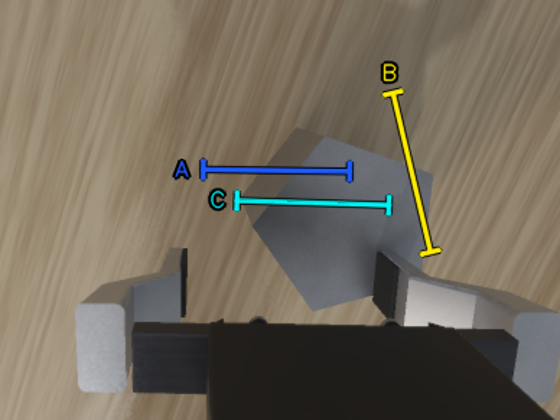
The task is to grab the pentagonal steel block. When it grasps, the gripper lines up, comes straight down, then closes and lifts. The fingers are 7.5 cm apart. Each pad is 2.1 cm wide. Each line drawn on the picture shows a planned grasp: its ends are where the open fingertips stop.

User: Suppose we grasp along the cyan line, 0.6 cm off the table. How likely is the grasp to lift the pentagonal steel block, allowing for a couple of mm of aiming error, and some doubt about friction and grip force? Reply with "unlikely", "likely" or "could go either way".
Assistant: likely
